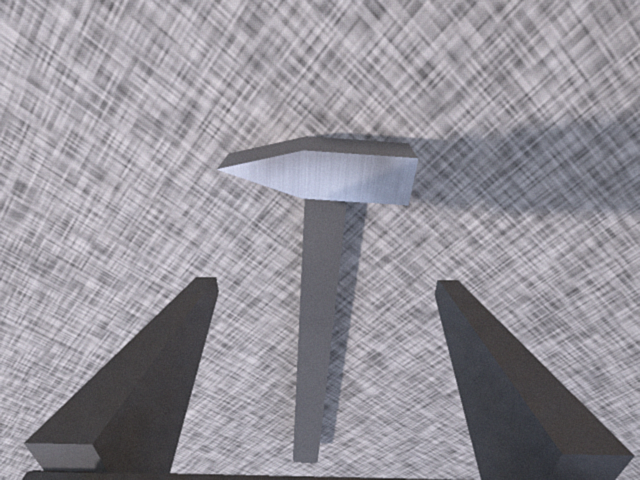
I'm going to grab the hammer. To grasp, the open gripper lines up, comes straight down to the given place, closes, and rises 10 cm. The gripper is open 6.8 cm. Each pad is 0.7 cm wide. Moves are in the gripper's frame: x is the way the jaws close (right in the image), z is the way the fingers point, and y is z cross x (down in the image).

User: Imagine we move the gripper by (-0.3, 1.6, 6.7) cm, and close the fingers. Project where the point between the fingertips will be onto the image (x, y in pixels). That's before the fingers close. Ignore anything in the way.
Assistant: (320, 225)

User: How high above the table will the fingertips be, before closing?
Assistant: 0.7 cm

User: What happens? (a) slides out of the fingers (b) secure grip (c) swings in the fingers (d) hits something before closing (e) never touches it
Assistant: b

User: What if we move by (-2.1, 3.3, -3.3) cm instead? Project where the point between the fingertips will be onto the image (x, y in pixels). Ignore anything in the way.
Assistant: (248, 448)

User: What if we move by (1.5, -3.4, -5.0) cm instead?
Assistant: (431, 319)

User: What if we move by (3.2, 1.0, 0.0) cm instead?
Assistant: (424, 311)
